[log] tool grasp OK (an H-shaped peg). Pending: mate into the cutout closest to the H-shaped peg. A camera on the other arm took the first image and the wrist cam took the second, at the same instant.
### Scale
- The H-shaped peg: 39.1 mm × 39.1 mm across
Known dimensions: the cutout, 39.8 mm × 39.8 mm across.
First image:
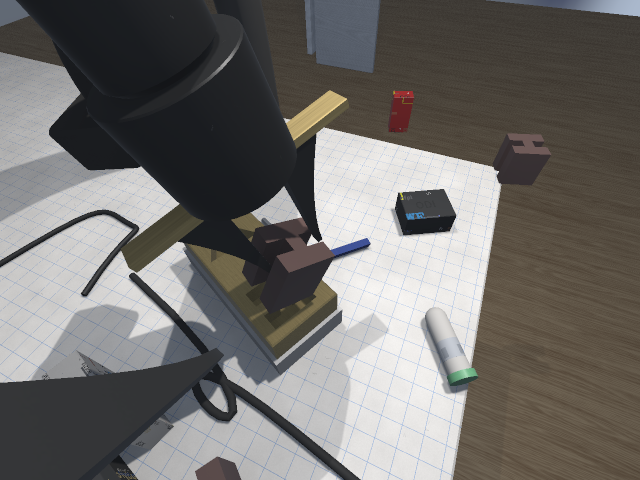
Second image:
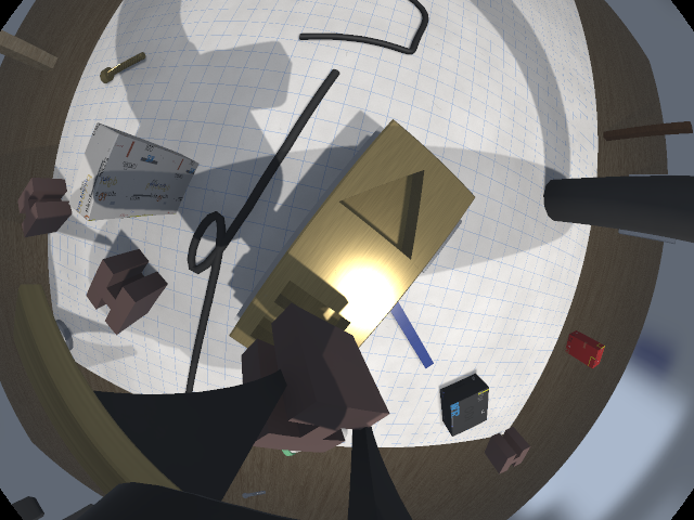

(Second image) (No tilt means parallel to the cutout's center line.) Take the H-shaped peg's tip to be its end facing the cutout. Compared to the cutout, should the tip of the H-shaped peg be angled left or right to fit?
Right.

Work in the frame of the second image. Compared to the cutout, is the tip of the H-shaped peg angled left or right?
Left.
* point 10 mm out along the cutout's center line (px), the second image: (298, 338)
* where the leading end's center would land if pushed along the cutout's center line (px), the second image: (299, 330)
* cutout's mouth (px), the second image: (299, 330)
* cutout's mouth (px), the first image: (280, 295)
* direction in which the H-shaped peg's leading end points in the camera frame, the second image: [-0.31, -0.50, 0.81]

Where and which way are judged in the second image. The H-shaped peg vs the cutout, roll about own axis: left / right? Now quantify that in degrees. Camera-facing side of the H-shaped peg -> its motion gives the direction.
4° right

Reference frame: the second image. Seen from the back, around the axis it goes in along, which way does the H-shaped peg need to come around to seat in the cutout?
Counterclockwise
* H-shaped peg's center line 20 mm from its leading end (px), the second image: (306, 380)
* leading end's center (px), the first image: (277, 283)
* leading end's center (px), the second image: (297, 346)
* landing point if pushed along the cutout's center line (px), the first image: (280, 295)

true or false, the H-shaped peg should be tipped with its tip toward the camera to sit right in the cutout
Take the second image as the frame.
false
